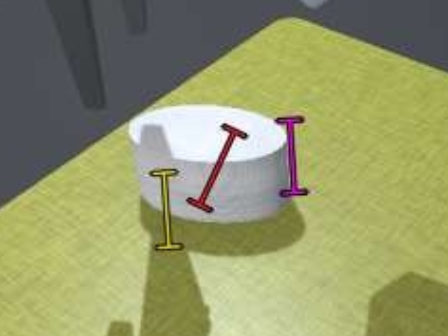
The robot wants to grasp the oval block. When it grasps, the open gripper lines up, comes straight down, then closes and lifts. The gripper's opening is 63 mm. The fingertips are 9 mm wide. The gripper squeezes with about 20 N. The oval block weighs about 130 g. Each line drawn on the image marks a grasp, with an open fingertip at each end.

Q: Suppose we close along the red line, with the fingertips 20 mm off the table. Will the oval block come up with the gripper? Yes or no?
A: Yes
